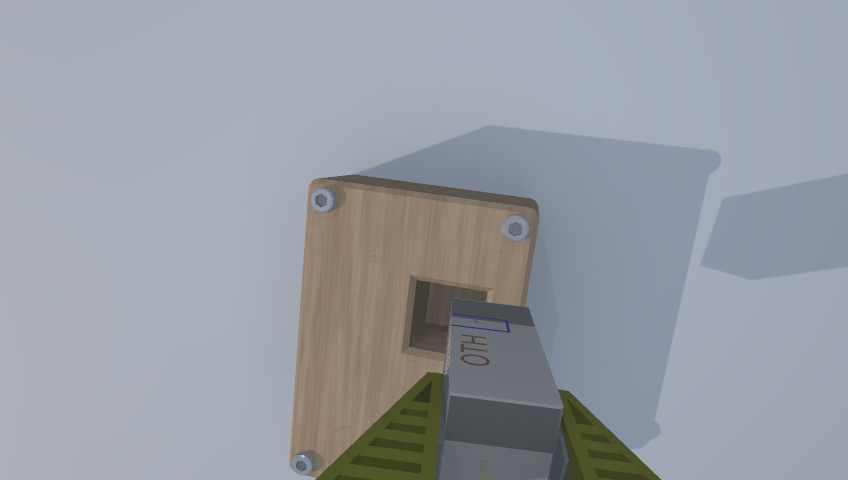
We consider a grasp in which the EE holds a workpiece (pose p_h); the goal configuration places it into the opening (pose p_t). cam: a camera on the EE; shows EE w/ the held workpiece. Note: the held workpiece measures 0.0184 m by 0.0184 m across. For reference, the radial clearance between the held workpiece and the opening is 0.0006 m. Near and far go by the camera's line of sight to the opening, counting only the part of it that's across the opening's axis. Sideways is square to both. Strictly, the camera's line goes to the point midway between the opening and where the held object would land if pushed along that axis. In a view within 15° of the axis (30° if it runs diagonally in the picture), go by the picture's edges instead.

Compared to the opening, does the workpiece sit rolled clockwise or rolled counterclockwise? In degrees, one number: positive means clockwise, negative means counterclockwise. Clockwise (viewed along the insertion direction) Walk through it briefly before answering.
Across its tip, its midline runs from (447, 332) to (522, 341)
Matched to the opening, that would run from (447, 332) to (522, 341)
So it's rolled about 0°
Answer: 0

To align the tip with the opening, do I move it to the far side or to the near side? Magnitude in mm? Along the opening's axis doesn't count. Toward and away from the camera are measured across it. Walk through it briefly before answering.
Tip at (484, 336), opening at (446, 321)
Gap along the axis ≈ 10.7 mm
Pushed straight in, it lands at (488, 322)
Its miss has a component of 15.9 px to the near side
Scale that way ≈ 3.52 px/mm
Offset = 15.9 / 3.52 = 4.5 mm
Answer: 4.5 mm to the far side

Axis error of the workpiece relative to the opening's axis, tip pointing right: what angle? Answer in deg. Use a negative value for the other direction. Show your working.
Tip at (484, 336)
30 mm back along its center line: (492, 405)
If it were straight, that would be at (469, 393)
The difference has a component of 27.0 px right
At about 5.42 px/mm, that's 27.0 / 5.42 = 5.0 mm
Its tail end leans asin(5.0 / 30) = 10° that way, so its tip points left
Answer: -10

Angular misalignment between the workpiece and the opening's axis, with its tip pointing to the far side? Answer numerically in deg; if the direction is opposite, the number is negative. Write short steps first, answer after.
Tip at (484, 336)
30 mm back along its center line: (492, 405)
If it were straight, that would be at (469, 393)
The difference has a component of 3.3 px to the far side
At about 4.88 px/mm, that's 3.3 / 4.88 = 0.7 mm
Its tail end leans asin(0.7 / 30) = 1° that way, so its tip points to the near side
Answer: -1
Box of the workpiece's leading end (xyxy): [443, 297, 528, 375]
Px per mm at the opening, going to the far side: 3.5
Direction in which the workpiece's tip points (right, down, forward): [0.05, -0.25, 0.97]
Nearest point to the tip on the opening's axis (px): (438, 335)
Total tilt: 10°
